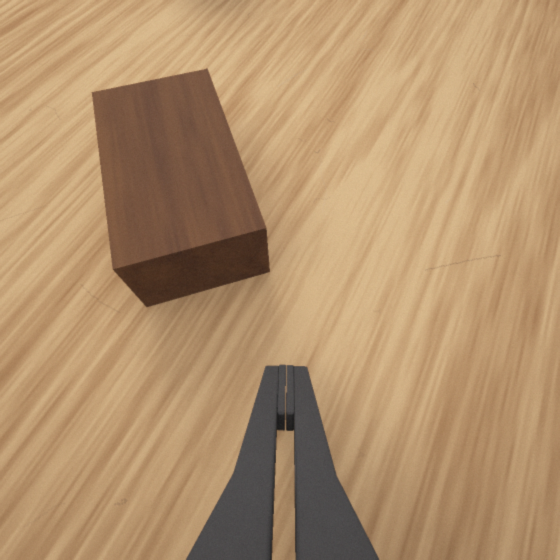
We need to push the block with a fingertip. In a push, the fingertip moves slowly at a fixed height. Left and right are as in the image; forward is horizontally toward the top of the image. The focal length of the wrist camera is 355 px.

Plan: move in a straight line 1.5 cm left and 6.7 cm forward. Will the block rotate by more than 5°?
Yes.

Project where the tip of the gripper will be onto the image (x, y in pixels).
(251, 217)

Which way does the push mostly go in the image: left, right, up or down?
up

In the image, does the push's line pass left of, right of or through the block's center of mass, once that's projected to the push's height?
Right of it

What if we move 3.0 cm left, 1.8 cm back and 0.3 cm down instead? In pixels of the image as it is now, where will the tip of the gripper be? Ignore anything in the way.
(198, 429)

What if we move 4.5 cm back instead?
(287, 529)

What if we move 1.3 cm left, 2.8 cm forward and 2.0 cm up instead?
(245, 273)

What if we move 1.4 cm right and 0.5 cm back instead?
(328, 388)

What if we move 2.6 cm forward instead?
(285, 304)

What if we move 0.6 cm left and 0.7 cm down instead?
(268, 376)
